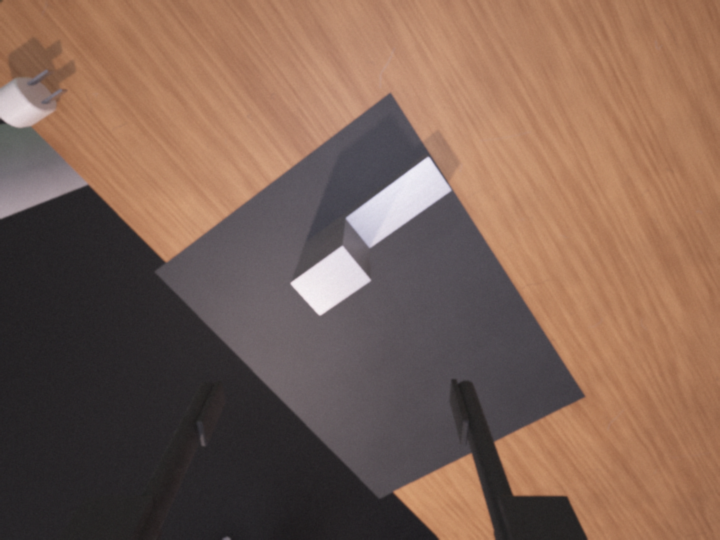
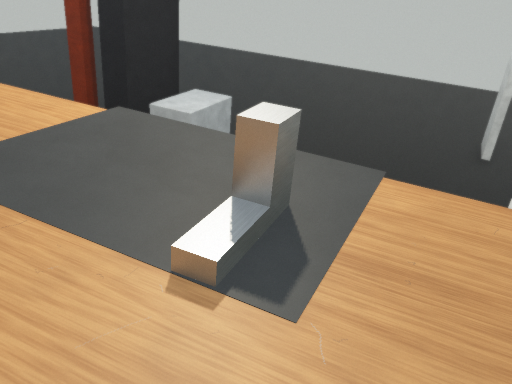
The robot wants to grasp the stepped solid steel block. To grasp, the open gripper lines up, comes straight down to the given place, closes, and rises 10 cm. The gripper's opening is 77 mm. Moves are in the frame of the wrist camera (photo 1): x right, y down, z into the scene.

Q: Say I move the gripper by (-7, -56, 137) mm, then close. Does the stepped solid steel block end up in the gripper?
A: No
